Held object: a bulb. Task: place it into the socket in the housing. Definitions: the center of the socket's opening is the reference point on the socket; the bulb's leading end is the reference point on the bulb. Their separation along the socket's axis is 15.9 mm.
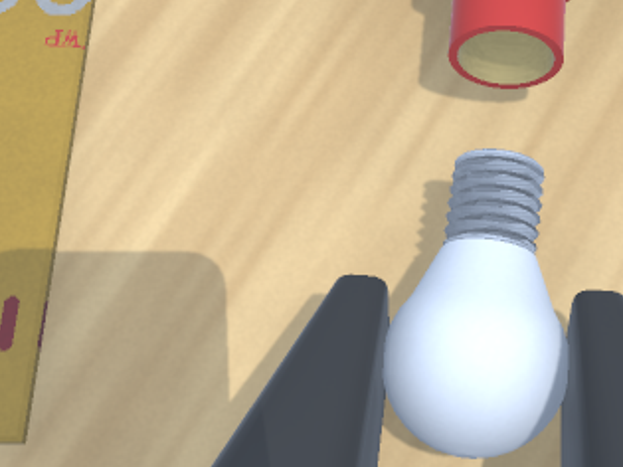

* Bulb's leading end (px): x=499, y=166
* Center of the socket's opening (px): x=505, y=58
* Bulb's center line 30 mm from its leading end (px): x=471, y=396
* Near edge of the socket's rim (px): x=507, y=30
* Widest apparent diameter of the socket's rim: 97 px
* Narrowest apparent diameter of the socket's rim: 53 px
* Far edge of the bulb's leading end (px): x=498, y=183
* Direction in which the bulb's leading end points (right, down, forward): [0.12, -0.95, 0.28]
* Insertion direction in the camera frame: [0.06, -0.94, 0.35]
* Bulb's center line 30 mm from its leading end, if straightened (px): x=486, y=394
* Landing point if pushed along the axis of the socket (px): x=505, y=59
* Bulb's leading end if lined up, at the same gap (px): x=499, y=166
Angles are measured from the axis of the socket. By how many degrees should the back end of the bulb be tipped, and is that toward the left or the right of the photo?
3.4°, toward the right.
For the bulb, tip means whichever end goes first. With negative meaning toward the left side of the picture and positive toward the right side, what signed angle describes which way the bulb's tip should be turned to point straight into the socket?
-3.4°
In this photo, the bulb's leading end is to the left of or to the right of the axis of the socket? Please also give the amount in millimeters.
0 mm
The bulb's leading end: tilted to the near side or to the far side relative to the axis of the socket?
Near side
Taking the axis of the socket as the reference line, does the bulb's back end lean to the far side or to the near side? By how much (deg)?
Far side, 3.9 degrees
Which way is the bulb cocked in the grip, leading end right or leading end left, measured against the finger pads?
Right
